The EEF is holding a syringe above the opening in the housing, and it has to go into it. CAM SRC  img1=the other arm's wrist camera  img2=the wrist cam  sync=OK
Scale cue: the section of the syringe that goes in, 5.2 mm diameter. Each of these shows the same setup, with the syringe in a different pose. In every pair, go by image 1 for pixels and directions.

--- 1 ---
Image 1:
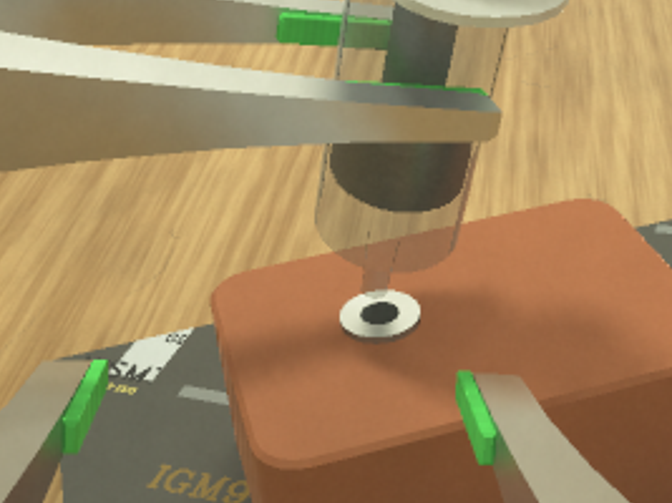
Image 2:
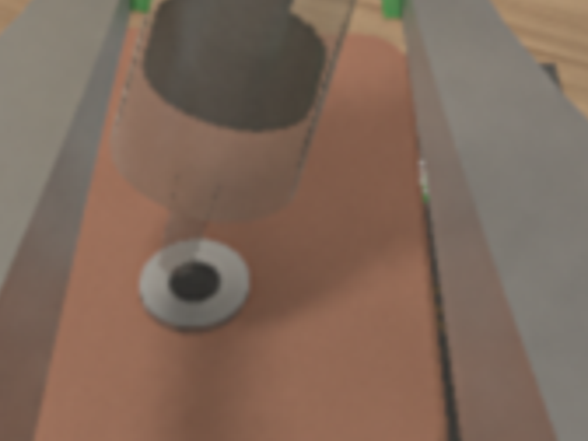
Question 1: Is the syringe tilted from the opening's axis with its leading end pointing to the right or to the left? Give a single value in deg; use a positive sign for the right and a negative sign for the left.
-12

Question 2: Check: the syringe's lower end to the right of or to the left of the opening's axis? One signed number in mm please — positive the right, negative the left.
-1

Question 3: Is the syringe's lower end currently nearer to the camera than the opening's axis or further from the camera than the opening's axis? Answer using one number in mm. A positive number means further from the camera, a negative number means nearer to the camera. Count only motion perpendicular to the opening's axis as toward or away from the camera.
2

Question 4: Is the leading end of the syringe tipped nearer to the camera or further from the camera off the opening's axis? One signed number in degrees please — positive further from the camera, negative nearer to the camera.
11
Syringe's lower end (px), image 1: [373, 289]
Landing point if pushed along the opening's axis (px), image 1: [375, 305]
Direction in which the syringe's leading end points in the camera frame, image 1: [-0.13, 0.76, 0.63]

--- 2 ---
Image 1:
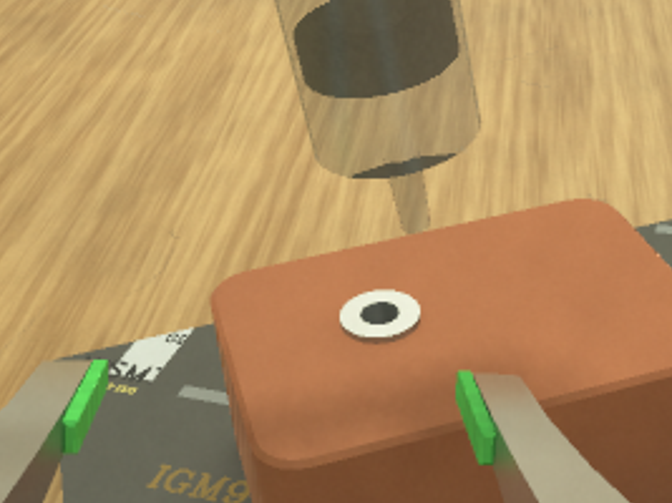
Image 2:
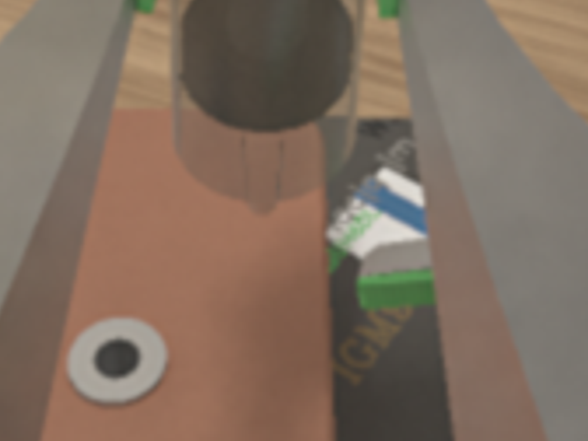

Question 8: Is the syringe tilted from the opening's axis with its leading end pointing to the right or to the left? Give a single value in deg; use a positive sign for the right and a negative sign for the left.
6

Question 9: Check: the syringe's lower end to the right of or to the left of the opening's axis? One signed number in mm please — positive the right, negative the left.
7

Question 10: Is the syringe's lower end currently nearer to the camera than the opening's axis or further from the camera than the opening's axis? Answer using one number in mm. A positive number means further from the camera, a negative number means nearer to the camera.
-18

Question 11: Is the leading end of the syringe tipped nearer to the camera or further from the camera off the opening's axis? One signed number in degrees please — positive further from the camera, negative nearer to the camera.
1
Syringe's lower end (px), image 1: [416, 225]
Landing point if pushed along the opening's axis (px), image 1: [428, 376]
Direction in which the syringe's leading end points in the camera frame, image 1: [0.20, 0.84, 0.50]

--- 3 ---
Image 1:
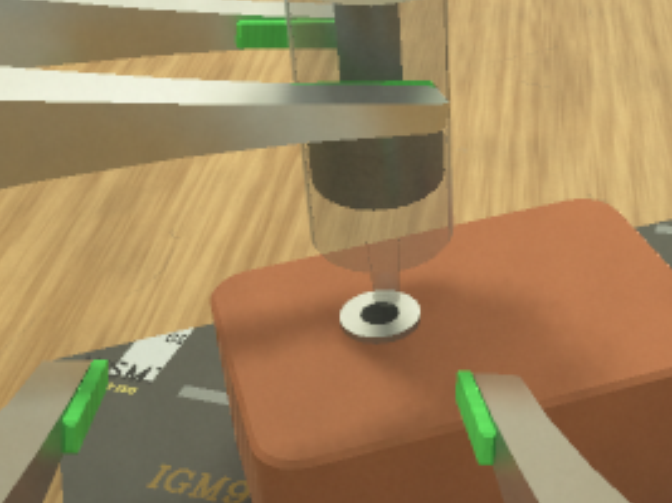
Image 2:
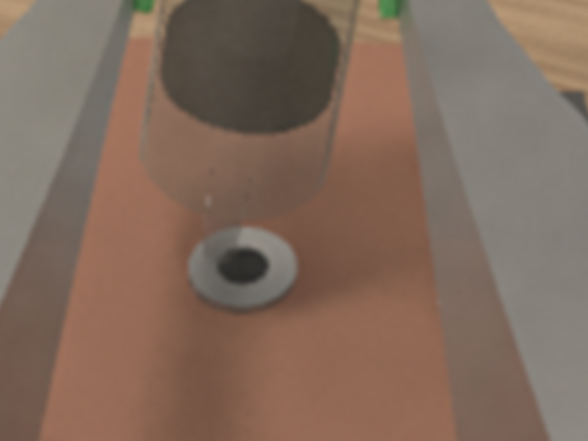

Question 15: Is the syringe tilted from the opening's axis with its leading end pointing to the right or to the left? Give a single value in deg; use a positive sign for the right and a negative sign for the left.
-1

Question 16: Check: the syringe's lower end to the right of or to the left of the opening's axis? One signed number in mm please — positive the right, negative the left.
1

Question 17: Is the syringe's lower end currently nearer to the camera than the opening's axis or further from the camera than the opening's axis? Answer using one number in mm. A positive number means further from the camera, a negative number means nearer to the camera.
3

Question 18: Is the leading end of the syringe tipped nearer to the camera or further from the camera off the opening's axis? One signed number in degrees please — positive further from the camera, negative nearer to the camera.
6
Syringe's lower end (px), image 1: [386, 298]
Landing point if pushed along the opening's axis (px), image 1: [386, 300]
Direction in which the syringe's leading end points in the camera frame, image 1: [0.06, 0.81, 0.58]

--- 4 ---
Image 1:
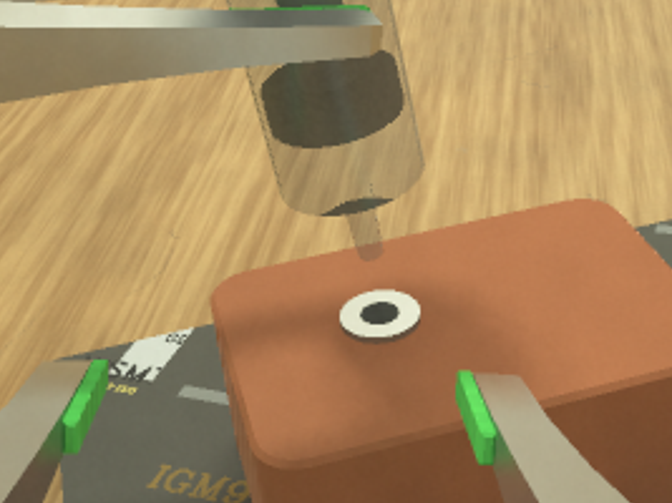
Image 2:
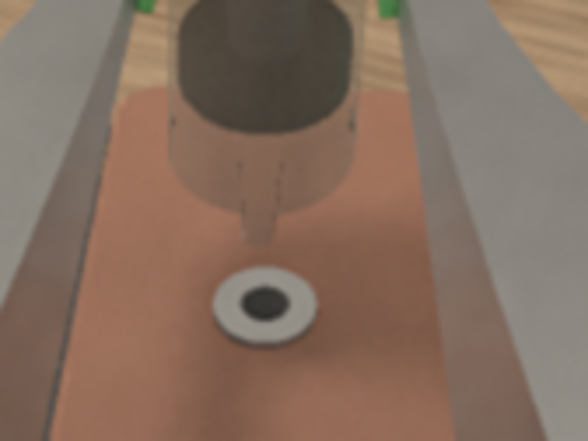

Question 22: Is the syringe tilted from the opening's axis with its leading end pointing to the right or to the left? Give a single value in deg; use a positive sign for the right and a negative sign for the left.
6

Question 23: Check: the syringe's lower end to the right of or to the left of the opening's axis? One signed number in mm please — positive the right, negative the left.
0

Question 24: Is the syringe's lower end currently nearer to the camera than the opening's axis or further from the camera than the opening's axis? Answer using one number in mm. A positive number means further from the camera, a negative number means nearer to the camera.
1

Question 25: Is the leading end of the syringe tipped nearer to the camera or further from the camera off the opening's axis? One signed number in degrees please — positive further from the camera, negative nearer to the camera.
1
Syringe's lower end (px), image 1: [370, 253]
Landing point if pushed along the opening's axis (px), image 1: [376, 309]
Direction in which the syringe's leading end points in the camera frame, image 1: [0.20, 0.84, 0.50]

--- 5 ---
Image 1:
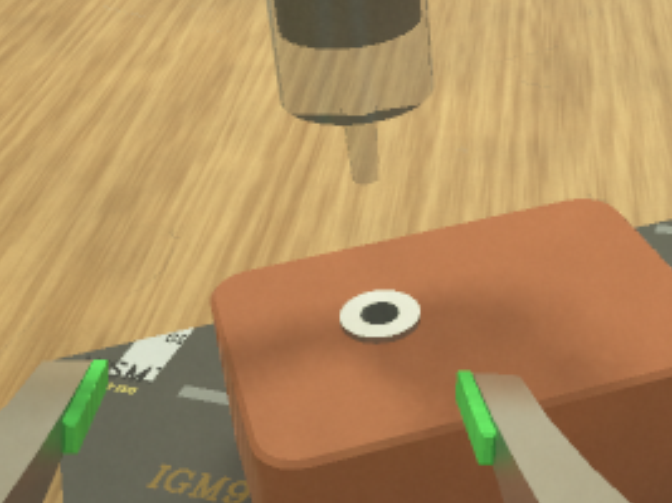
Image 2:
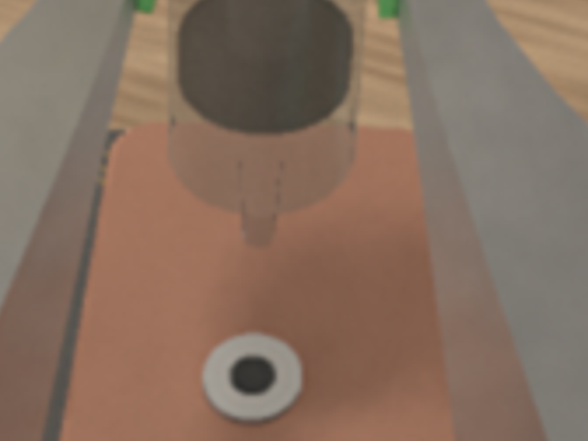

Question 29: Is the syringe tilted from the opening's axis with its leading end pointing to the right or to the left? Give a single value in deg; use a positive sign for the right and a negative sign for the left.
0

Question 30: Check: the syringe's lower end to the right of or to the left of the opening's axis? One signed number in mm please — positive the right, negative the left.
0

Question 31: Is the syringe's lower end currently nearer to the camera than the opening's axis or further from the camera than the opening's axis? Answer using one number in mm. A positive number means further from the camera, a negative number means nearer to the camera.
0

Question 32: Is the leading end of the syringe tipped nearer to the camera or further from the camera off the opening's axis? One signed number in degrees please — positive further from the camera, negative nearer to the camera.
0
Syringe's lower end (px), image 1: [365, 177]
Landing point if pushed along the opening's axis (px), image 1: [379, 313]
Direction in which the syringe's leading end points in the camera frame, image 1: [0.09, 0.87, 0.49]

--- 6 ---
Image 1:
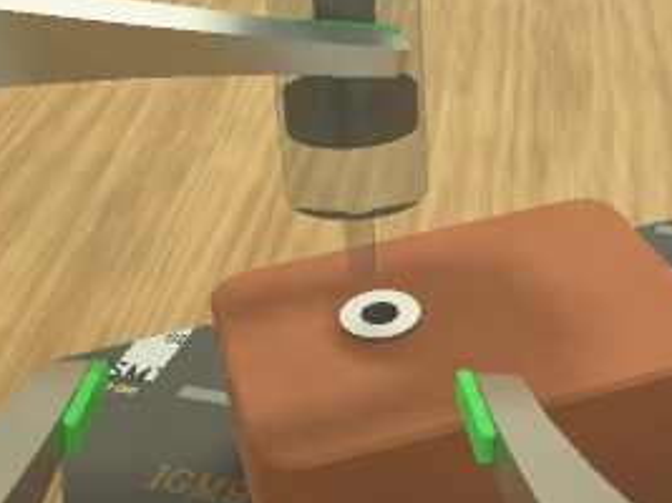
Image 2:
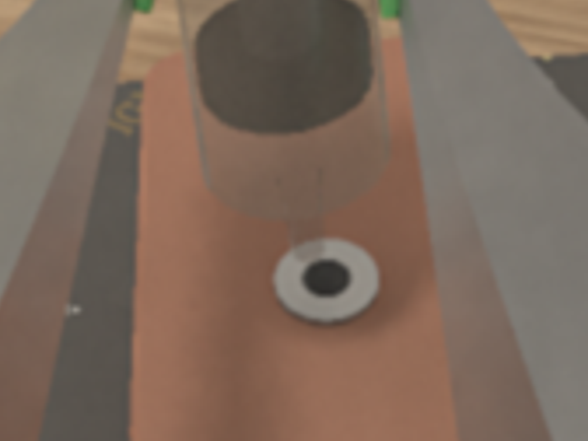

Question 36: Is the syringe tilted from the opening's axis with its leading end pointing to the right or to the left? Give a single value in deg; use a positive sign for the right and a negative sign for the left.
-2

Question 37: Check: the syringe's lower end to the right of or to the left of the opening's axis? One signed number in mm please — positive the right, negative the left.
-2

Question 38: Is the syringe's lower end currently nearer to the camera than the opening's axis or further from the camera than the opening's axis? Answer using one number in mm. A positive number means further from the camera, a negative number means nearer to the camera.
2

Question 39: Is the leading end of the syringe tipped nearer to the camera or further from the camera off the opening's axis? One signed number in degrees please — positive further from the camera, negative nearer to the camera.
-6
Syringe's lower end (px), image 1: [362, 273]
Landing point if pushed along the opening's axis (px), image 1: [366, 307]
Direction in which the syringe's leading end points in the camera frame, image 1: [0.06, 0.91, 0.40]
